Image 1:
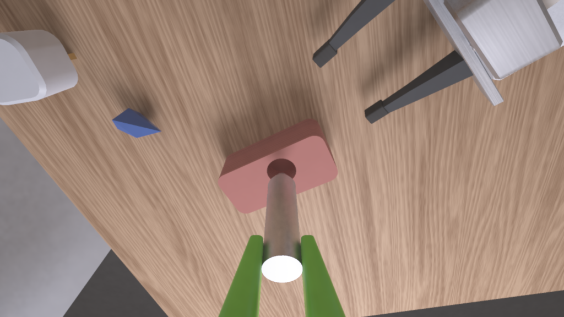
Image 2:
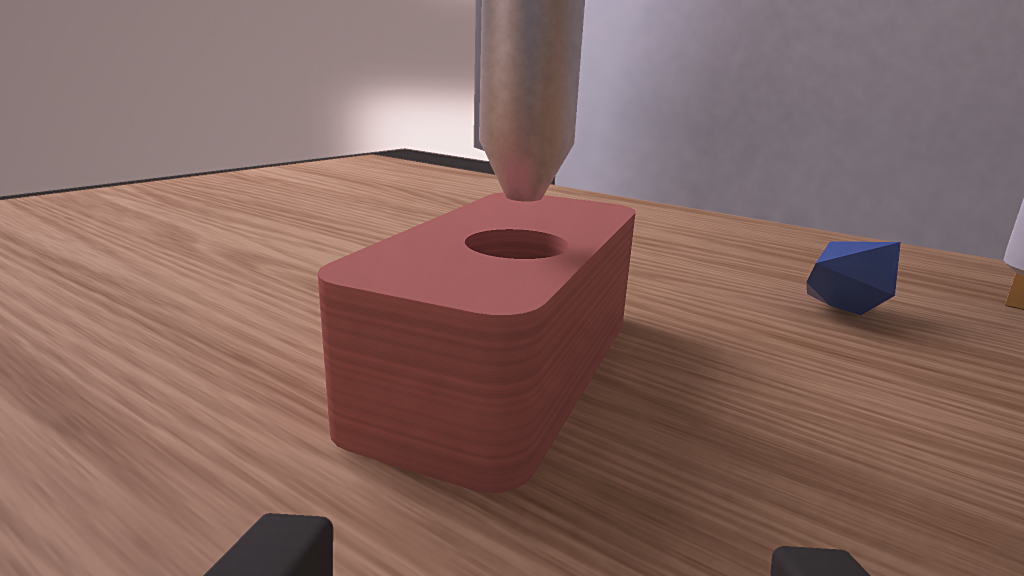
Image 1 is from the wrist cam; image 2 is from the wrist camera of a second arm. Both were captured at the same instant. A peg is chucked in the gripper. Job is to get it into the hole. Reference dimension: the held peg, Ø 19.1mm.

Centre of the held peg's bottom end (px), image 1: [281, 176]
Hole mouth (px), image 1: [281, 171]
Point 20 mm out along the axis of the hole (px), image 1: [281, 186]
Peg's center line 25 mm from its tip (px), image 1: [281, 198]
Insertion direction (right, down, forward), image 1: [0.00, -0.50, 0.86]
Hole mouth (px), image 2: [517, 242]
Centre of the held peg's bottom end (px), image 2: [523, 197]
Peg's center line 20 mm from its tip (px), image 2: [528, 96]
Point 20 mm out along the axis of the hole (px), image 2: [521, 148]
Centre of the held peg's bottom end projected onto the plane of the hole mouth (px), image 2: [521, 244]
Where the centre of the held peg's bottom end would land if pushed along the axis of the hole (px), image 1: [281, 169]
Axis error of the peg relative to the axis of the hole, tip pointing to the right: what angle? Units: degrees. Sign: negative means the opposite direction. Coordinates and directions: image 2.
0
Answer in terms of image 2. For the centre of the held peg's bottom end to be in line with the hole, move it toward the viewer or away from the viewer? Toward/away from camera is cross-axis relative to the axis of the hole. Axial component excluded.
Away
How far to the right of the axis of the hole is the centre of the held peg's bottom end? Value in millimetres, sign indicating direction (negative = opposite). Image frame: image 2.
+1.0
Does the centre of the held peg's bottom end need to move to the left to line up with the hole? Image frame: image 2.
Yes
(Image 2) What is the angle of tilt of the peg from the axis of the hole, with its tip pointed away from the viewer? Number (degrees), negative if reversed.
0
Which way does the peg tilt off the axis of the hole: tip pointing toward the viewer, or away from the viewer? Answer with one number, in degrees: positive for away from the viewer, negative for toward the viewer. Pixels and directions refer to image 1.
0
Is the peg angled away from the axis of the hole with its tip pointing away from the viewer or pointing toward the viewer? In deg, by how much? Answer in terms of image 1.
0°
